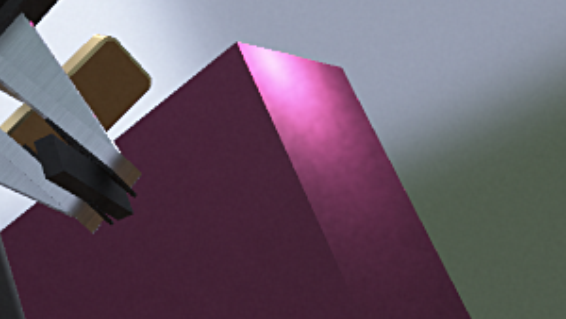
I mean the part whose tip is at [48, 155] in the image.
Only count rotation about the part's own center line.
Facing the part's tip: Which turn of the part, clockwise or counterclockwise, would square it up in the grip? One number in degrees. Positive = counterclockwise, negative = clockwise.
29
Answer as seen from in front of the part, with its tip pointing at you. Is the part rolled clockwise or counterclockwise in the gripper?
clockwise
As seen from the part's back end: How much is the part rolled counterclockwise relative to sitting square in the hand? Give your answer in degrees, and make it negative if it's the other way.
29
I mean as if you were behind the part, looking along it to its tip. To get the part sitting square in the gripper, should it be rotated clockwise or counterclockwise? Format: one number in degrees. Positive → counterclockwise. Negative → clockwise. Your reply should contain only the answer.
-29
